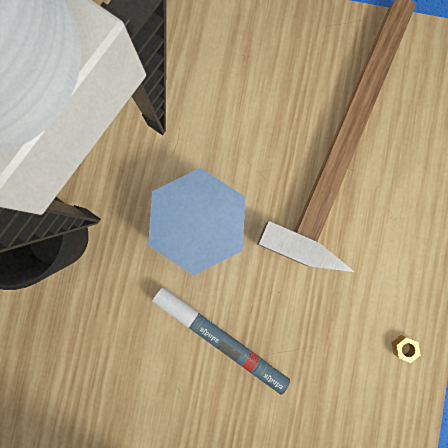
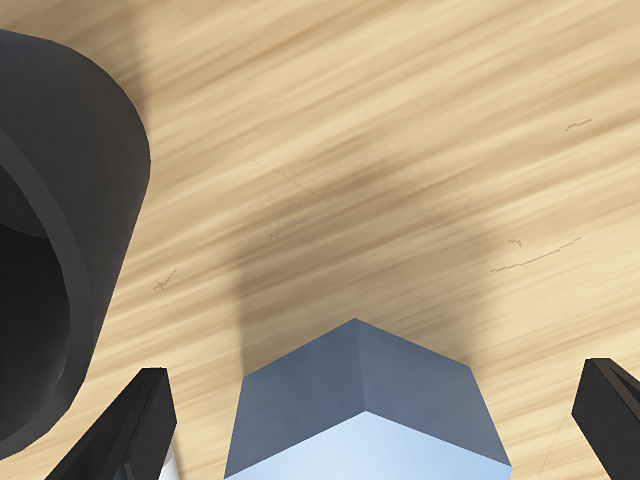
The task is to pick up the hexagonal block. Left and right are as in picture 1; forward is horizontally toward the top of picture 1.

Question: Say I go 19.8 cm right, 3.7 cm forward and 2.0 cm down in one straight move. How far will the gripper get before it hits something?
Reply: All the way
